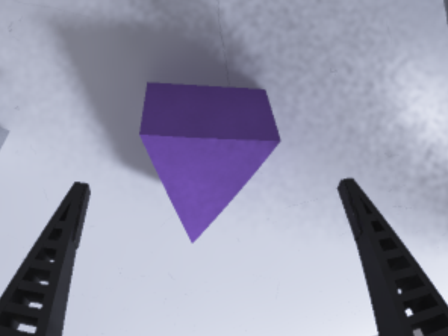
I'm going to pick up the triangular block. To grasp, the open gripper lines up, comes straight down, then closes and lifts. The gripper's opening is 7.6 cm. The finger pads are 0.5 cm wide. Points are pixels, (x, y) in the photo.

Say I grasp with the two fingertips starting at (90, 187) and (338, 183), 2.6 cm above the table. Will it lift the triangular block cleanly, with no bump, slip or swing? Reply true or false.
false
